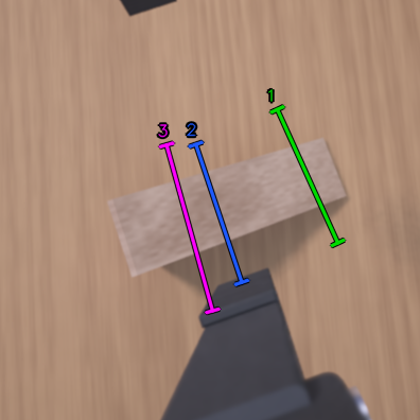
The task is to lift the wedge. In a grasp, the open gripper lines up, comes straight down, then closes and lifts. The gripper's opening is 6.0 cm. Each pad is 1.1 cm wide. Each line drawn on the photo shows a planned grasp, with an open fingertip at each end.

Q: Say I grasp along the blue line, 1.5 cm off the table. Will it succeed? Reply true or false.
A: true
